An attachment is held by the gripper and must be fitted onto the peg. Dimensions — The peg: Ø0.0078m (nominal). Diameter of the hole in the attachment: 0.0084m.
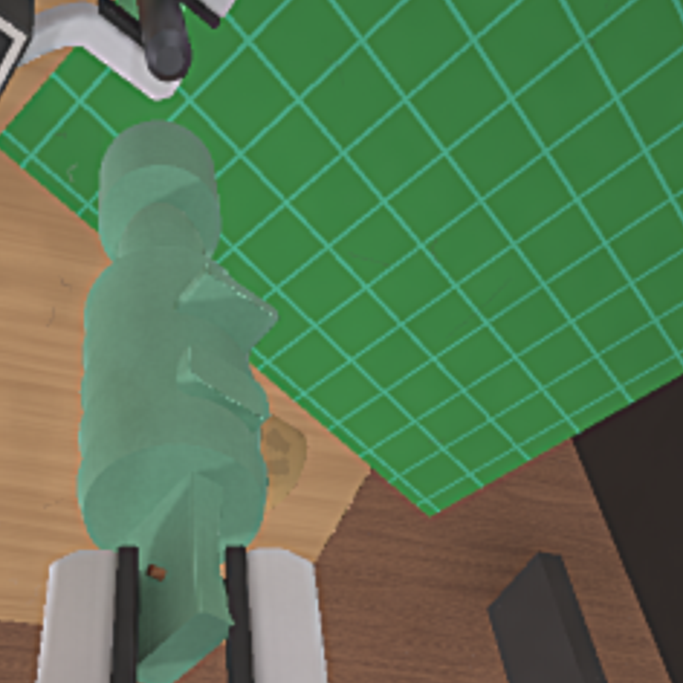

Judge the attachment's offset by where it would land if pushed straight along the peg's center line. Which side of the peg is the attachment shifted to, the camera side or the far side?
The far side, 4.3 mm.
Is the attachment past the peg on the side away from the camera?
Yes
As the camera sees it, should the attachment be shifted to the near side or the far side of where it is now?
the near side
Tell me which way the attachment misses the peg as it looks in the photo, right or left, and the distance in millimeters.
Left, 5.1 millimeters
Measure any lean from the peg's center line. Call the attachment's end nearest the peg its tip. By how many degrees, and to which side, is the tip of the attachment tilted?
3° to the right
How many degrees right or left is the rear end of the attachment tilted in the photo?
3° left.
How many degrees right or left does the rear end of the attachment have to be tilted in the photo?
3° right.
